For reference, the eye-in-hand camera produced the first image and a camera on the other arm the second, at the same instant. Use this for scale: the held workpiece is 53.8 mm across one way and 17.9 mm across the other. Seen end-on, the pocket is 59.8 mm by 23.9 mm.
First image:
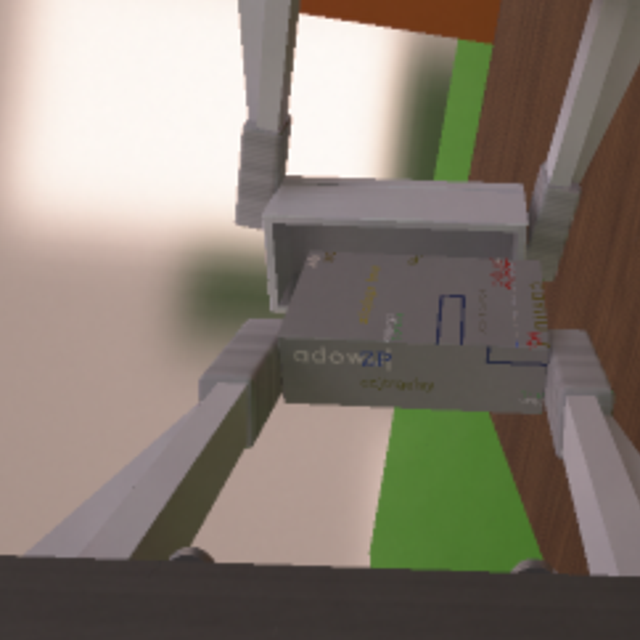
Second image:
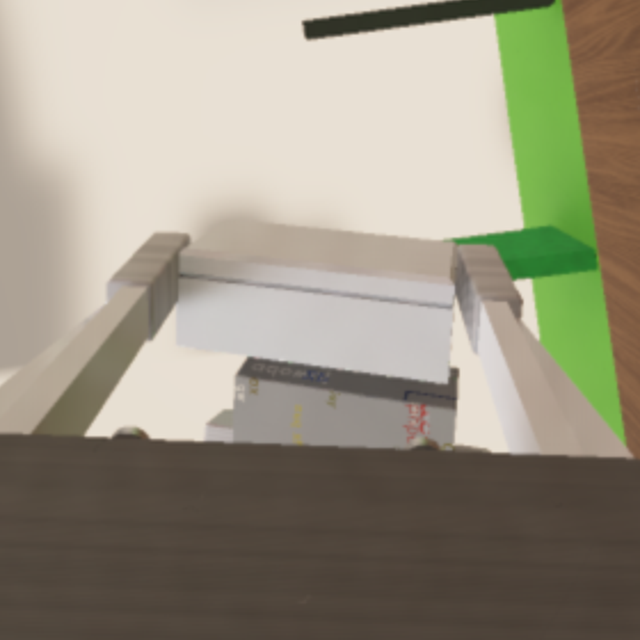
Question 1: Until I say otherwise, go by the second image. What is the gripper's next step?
Swing the held workpiece's back end 3 deg toward the camera, pivoting on its leading end. Move the held workpiece 7.4 mm left. Then guide it straight in.
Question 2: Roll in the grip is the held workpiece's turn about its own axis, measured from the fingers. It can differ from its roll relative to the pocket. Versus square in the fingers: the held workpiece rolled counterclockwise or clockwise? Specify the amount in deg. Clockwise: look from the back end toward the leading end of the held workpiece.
0 deg
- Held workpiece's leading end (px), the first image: (424, 286)
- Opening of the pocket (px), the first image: (395, 270)
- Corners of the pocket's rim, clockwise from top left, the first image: (271, 223), (518, 232), (512, 314), (278, 306)
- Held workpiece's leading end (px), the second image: (349, 371)
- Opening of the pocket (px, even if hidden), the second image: (321, 337)
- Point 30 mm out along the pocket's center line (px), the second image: (316, 448)
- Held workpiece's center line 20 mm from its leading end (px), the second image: (346, 442)
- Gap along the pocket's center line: 7.6 mm
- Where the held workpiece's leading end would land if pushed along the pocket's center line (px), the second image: (351, 342)
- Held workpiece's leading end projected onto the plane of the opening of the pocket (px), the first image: (426, 269)
